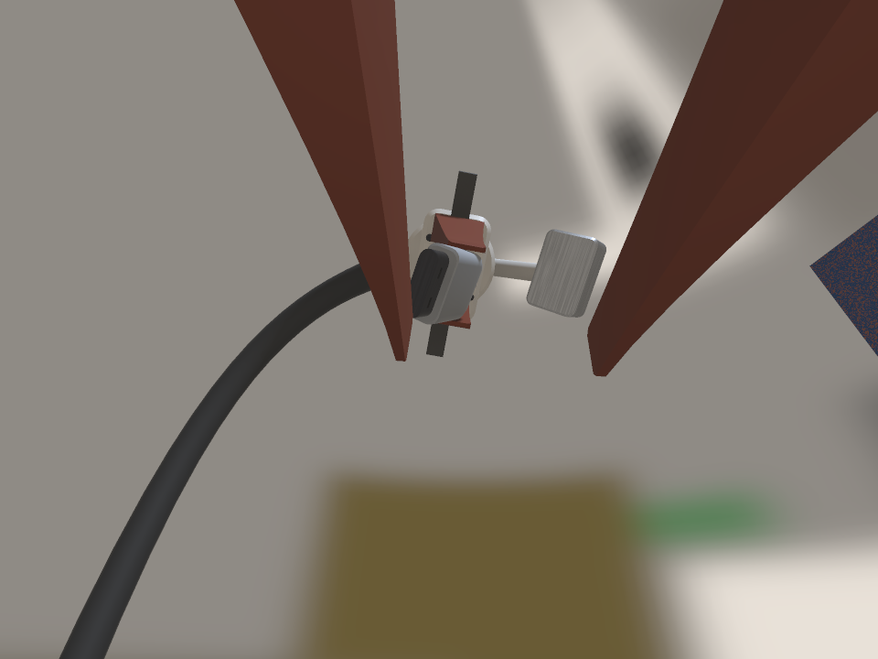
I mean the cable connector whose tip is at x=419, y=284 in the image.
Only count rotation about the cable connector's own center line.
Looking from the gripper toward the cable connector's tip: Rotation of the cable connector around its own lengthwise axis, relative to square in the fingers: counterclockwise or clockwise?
counterclockwise
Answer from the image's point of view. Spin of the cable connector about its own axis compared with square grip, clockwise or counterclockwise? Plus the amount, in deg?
10° clockwise
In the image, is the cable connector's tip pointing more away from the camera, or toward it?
toward
